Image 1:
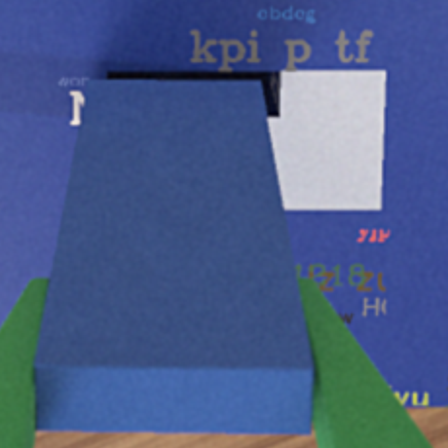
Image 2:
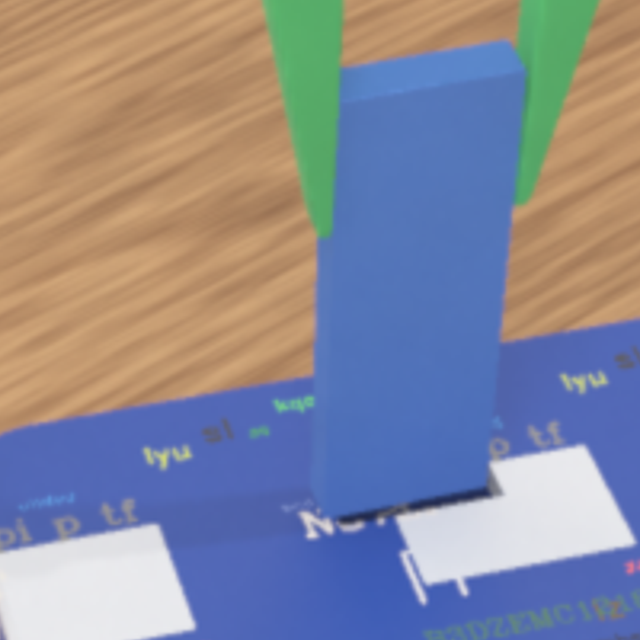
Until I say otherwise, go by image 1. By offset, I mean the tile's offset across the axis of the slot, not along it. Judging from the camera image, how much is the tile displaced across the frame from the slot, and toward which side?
2.9 mm toward the left
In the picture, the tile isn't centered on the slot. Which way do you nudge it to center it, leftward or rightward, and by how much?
Rightward, 2.9 mm
